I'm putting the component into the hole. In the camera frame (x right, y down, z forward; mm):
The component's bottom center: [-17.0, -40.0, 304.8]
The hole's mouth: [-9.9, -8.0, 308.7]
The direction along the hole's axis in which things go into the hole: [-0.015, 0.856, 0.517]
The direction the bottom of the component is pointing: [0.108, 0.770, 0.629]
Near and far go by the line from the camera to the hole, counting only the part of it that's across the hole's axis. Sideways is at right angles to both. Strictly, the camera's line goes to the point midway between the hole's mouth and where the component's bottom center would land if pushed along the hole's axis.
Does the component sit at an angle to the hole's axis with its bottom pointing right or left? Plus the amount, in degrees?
right, 7°
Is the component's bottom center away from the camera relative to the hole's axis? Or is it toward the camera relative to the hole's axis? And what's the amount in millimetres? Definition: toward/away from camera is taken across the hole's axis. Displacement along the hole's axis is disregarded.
away, 13.5 mm
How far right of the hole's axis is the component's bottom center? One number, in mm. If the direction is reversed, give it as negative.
-7.0
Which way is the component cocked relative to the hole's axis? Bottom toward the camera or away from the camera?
away
